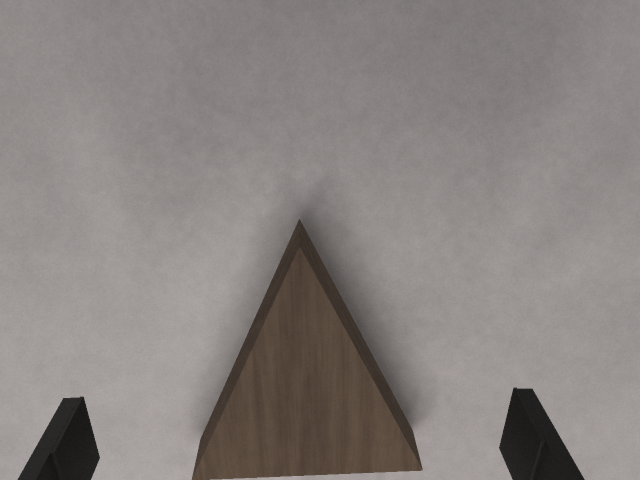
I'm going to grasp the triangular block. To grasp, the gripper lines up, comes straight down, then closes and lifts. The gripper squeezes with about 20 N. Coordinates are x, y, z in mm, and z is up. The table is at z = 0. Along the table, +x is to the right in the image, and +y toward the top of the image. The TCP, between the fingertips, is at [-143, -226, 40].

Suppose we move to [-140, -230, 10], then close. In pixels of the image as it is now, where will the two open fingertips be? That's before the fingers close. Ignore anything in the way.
[145, 351] and [475, 346]

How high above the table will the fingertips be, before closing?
10 mm

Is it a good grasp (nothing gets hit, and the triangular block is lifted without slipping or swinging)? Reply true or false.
true
